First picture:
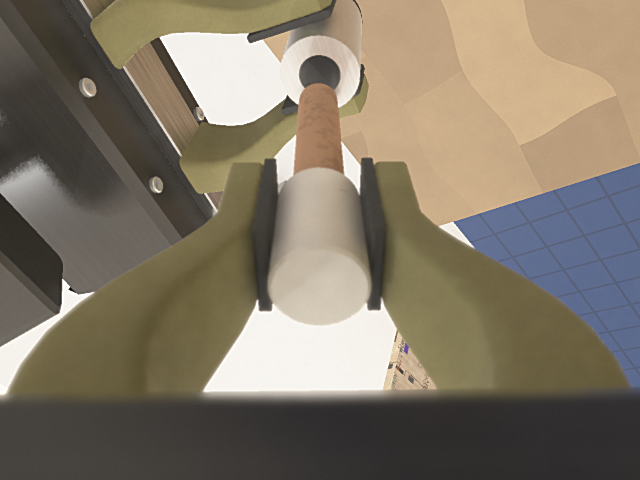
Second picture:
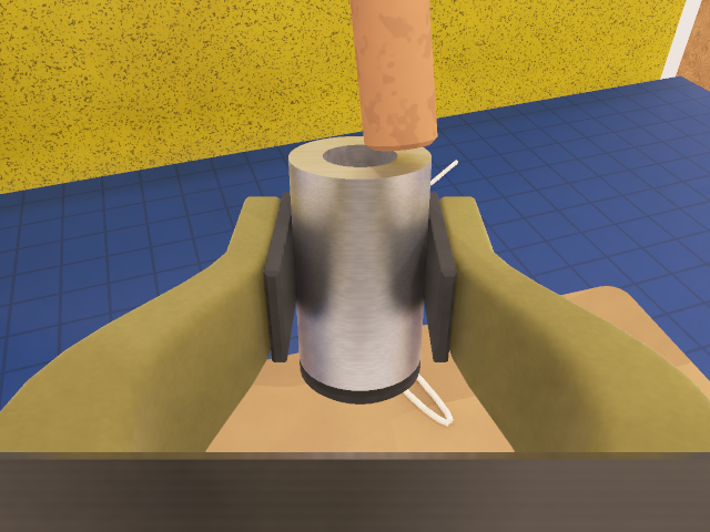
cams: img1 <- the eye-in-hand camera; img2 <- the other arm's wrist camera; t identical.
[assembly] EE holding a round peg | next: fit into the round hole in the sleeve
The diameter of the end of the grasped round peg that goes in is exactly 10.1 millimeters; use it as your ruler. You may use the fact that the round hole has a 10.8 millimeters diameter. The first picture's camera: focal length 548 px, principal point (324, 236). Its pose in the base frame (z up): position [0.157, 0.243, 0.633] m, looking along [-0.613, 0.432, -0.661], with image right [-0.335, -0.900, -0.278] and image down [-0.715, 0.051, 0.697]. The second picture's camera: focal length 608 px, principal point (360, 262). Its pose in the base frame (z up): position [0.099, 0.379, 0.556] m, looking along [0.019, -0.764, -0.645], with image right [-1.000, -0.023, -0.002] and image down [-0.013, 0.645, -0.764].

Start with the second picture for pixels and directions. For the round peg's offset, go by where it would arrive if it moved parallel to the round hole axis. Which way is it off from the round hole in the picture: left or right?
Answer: Right
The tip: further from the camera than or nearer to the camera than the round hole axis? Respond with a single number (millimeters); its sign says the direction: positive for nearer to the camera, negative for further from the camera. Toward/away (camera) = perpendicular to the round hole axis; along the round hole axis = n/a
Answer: 2.2
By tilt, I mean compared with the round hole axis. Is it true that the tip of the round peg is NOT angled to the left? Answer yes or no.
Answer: yes
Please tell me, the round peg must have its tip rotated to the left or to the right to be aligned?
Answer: To the left.
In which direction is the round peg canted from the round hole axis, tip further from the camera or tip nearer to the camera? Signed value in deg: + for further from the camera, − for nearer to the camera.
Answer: -7
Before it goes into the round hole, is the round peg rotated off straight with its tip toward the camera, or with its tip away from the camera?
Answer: It's rotated with its tip toward the camera.
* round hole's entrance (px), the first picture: (319, 75)
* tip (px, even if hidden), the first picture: (318, 101)
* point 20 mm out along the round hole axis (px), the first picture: (313, 114)
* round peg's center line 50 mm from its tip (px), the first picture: (318, 196)
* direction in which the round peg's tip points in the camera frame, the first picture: [-0.01, -0.56, 0.83]
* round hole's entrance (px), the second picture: (360, 155)
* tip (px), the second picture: (401, 145)
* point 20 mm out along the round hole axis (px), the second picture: (360, 4)
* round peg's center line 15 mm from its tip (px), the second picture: (391, 29)
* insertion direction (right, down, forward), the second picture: [0.00, 0.89, 0.46]
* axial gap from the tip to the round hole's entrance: 2.2 mm
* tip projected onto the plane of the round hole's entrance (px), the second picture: (400, 160)
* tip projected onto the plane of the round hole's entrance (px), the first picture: (318, 97)
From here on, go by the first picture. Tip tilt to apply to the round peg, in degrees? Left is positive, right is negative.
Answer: -3°
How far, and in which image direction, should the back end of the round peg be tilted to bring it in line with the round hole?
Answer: 3° to the left
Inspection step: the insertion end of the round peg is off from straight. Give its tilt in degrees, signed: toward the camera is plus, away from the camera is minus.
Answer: -9°
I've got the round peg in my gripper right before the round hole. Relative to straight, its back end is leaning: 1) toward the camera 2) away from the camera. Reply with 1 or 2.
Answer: 1
